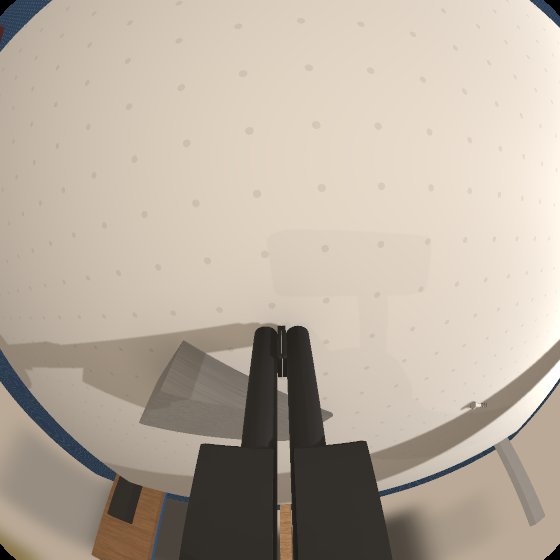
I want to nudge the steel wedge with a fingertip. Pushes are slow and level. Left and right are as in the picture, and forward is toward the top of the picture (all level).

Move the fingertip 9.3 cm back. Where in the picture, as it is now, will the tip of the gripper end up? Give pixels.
(280, 428)

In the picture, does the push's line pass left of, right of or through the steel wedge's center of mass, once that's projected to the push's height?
Right of it

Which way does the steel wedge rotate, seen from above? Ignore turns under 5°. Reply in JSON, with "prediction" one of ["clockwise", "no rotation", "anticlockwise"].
{"prediction": "clockwise"}
